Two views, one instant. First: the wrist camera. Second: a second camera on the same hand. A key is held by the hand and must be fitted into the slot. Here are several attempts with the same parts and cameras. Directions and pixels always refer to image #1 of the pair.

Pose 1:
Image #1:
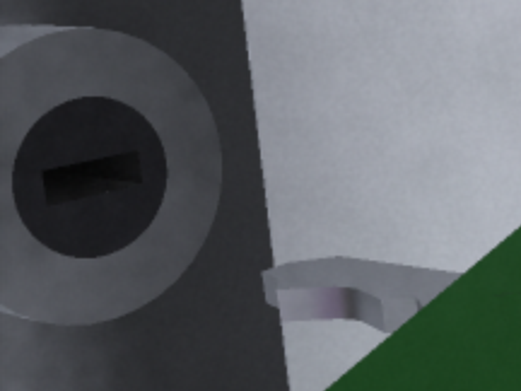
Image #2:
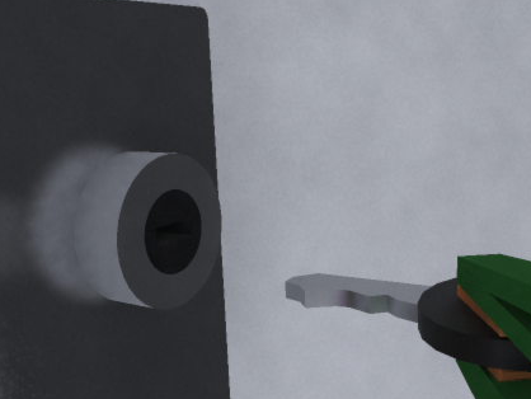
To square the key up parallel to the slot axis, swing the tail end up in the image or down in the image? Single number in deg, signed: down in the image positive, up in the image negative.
1
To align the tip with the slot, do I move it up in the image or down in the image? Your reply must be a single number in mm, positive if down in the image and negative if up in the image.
-6.2
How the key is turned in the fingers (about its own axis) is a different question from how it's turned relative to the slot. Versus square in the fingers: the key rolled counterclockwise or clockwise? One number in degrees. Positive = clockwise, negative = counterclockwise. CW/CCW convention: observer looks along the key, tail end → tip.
-1
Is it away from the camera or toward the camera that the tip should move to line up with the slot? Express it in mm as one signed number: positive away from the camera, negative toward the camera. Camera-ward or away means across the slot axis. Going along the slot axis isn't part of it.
-3.6
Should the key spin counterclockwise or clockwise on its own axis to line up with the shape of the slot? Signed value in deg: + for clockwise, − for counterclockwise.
1
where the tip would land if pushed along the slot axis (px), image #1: (114, 250)

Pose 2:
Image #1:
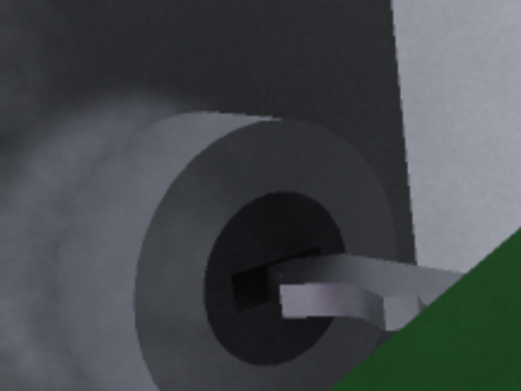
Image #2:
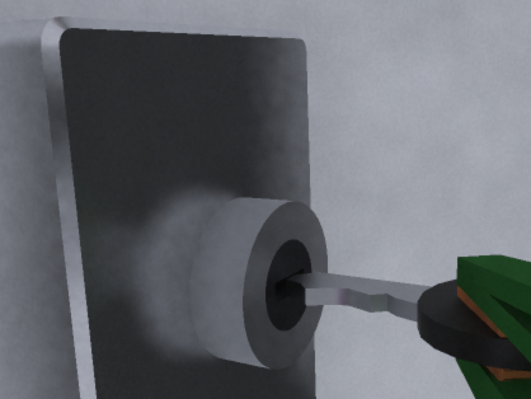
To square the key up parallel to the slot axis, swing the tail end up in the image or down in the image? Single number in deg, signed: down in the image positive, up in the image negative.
0
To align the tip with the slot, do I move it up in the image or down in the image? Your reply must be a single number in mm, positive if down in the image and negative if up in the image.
0.0
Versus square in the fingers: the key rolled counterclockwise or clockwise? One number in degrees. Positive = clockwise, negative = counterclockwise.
0
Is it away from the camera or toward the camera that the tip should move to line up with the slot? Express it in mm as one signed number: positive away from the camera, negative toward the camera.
0.0
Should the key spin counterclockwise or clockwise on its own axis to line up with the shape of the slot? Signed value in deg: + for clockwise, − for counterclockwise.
0
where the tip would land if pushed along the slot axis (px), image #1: (279, 278)

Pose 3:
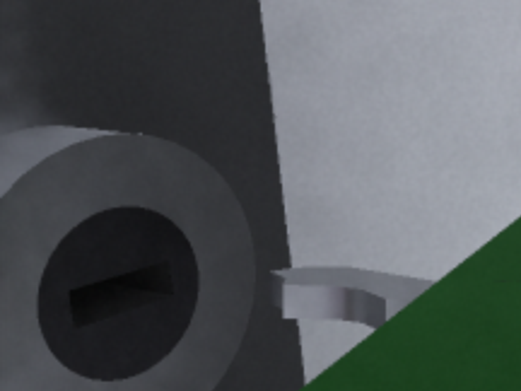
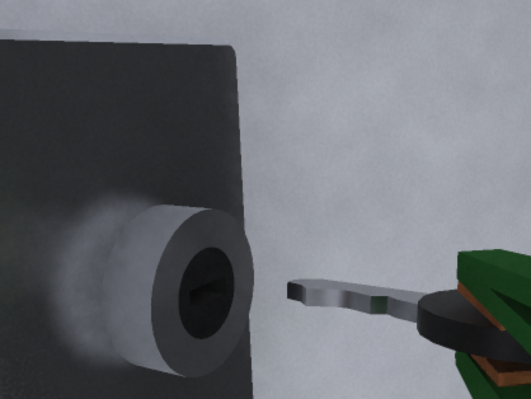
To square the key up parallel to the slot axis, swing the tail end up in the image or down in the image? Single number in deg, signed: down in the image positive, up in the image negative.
0
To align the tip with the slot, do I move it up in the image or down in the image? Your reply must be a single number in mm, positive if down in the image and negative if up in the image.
3.2
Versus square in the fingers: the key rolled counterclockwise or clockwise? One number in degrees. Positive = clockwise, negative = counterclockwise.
8
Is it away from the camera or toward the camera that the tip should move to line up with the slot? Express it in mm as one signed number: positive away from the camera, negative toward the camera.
-6.3
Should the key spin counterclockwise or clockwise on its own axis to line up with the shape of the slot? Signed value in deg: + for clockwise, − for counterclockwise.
-8
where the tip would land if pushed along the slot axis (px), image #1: (194, 269)
